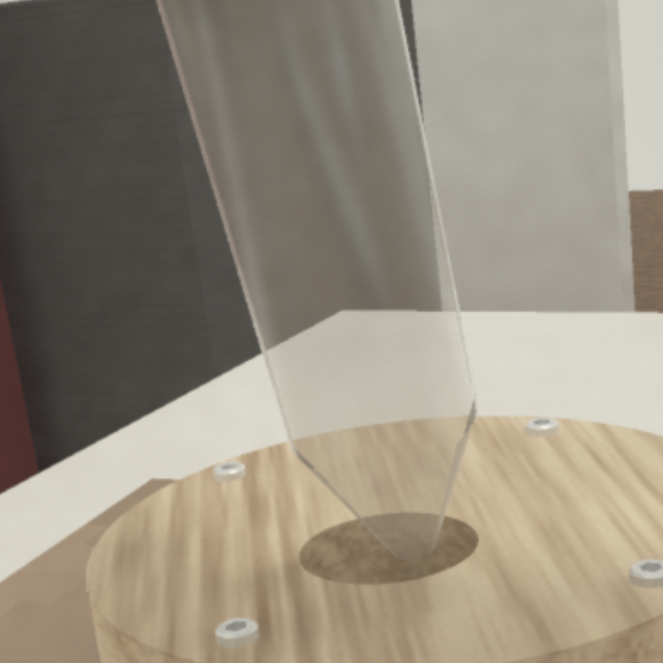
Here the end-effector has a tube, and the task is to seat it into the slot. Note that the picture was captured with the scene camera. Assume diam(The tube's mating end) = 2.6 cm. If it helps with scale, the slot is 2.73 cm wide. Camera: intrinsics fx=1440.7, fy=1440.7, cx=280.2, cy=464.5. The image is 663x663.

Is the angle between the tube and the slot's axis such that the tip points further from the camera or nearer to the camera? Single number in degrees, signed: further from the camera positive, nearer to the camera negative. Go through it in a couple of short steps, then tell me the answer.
If it were straight, the tube would be seen about 67° from end-on
It's seen about 50° from end-on
Its tail end leans 67 - 50 = 17° nearer to the camera, so its tip points further from the camera
Final answer: 17

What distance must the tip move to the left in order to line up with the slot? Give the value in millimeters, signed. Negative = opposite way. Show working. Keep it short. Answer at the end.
Tip at x=413, y=545, slot at x=388, y=546
Gap along the axis ≈ 3.4 mm
Pushed straight in, it lands at x=416, y=566
Its miss has a component of 25.6 px to the right
Scale that way ≈ 6.76 px/mm
Offset = 25.6 / 6.76 = 3.8 mm
Final answer: 3.8

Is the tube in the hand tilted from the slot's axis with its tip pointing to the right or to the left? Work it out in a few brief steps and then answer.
Tip at x=413, y=545
50 mm back along its center line: x=339, y=247
If it were straight, that would be at x=375, y=200
The difference has a component of 40.4 px to the left
At about 7.78 px/mm, that's 40.4 / 7.78 = 5.2 mm
Its tail end leans asin(5.2 / 50) = 6° that way, so its tip points to the right
Final answer: right

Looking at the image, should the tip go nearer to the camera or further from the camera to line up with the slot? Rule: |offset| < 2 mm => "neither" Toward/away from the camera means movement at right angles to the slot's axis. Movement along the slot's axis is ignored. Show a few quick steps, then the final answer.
Tip at x=413, y=545, slot at x=388, y=546
Gap along the axis ≈ 3.4 mm
Pushed straight in, it lands at x=416, y=566
Its miss has a component of 23.1 px nearer to the camera
Scale that way ≈ 2.65 px/mm
Offset = 23.1 / 2.65 = 8.7 mm
Final answer: further

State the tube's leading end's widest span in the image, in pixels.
45

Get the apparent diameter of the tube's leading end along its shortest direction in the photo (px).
29

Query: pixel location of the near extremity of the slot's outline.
x=391, y=583

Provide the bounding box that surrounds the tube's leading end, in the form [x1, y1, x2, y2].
[391, 530, 435, 560]

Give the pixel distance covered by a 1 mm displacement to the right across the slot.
6.6

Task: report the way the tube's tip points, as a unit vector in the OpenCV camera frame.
[0.24, 0.77, 0.59]
